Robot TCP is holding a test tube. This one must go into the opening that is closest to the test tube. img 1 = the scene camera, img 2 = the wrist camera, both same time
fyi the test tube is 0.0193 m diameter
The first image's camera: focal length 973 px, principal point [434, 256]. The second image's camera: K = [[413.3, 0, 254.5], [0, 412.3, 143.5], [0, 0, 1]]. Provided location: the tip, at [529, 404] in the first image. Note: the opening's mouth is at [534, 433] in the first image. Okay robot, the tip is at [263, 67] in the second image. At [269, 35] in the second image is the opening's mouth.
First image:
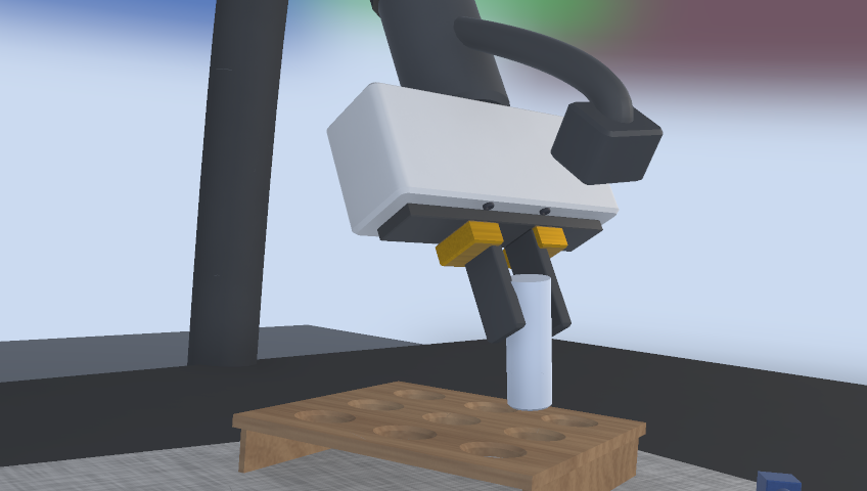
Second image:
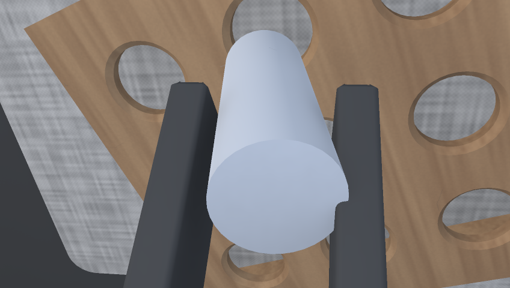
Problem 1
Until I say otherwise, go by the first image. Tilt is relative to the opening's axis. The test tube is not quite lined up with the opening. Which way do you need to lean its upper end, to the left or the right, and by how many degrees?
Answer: To the right, 5°

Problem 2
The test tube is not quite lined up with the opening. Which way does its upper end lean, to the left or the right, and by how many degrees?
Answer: To the left, 5°
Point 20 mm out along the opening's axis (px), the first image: [538, 387]
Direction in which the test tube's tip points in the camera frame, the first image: [0.03, 0.99, 0.16]
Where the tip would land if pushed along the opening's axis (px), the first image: [527, 431]

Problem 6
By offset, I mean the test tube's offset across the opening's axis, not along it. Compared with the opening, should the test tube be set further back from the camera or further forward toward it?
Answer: Further forward

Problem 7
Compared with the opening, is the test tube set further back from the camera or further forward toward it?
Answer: Further back
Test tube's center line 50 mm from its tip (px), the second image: [275, 179]
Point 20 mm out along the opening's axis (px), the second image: [260, 61]

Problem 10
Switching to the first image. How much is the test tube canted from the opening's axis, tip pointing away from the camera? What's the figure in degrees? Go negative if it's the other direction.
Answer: 8

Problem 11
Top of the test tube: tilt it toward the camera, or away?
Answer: Away
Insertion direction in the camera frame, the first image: [-0.07, 1.00, 0.03]
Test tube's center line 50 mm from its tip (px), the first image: [528, 290]
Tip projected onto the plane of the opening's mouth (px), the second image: [268, 51]
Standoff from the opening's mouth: 11.7 mm
